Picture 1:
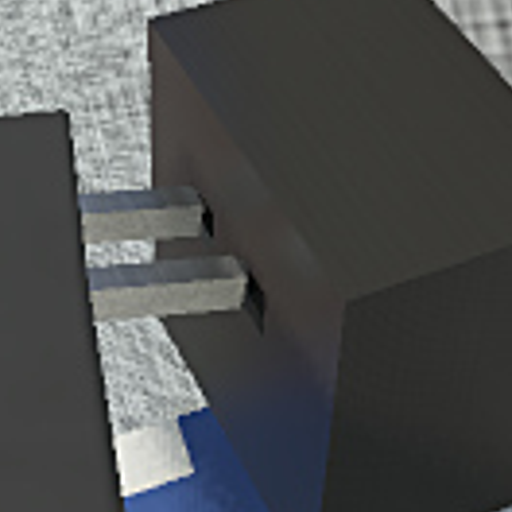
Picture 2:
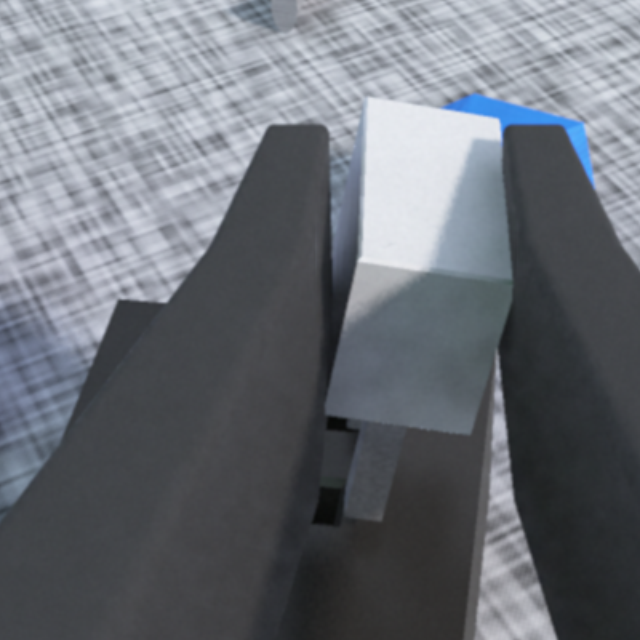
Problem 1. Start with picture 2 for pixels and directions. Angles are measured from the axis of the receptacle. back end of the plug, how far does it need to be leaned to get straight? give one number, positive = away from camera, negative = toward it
-4°
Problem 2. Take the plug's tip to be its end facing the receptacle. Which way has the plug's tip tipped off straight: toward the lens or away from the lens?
Toward the lens, by 4°.
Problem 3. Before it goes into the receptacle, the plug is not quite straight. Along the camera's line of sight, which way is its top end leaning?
Away from the camera
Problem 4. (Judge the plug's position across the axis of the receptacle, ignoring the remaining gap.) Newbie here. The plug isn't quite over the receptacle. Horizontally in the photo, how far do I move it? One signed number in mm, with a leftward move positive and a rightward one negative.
+3.9 mm
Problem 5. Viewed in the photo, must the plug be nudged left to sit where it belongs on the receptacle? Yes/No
Yes
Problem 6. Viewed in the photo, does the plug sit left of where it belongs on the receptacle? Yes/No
No
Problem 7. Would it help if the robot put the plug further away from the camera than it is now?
Yes
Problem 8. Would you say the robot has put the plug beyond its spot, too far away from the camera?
No
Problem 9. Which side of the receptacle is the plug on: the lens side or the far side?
the lens side
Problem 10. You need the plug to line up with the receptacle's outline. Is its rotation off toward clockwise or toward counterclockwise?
It's off toward counterclockwise.
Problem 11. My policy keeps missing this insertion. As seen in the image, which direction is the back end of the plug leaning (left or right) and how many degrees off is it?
Right, 12 degrees
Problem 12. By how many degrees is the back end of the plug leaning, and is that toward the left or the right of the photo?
12°, toward the right.
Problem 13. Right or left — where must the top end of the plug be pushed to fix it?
It must be pushed to the left.
